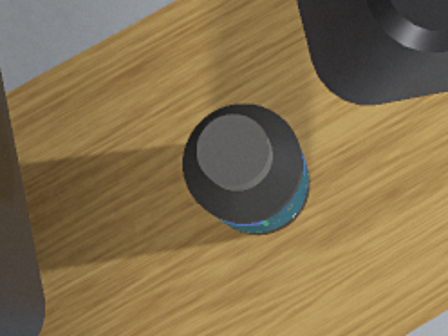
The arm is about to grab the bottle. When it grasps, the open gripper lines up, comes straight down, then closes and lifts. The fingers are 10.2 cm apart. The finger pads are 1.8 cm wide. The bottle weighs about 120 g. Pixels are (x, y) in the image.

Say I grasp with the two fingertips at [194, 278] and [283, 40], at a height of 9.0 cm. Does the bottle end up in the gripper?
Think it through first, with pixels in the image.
Way in: clear.
The fingers overlap it by 1.5 cm from their tips.
Width at the pads: 2.7 cm
Once gripped, the pads press on it head-on.
Weight: about 120 g
Center of mass: [249, 171], 0.1 cm horizontally from the middle of where it's gripped
The pads can hold that.
Answer: Yes
